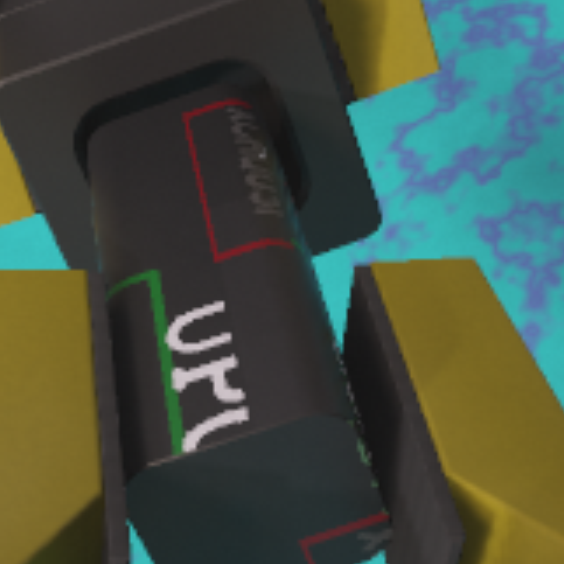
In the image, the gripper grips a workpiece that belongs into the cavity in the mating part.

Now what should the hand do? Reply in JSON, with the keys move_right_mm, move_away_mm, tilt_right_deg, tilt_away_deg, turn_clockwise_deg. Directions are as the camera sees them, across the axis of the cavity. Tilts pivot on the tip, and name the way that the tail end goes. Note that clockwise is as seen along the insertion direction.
{"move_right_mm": 0.6, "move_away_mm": -0.3, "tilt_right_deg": 0, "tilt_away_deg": 0, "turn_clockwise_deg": 0}
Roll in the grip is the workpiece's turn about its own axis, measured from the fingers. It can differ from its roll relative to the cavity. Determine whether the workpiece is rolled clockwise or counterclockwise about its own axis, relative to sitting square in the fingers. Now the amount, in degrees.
22° counterclockwise
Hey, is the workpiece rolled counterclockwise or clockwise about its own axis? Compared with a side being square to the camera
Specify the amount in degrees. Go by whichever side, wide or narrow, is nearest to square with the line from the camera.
9° counterclockwise
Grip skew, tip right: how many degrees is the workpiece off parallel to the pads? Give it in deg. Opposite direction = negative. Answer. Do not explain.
0
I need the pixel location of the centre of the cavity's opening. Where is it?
[194, 165]
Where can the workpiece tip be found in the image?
[189, 172]
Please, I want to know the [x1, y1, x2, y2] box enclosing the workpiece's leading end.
[76, 71, 297, 265]
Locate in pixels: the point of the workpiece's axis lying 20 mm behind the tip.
[215, 295]
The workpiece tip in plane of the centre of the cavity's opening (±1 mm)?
yes
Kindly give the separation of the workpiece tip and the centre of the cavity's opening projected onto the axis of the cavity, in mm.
0.6
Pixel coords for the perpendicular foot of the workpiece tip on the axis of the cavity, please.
[195, 169]
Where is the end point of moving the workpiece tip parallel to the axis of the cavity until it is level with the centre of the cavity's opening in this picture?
[189, 169]
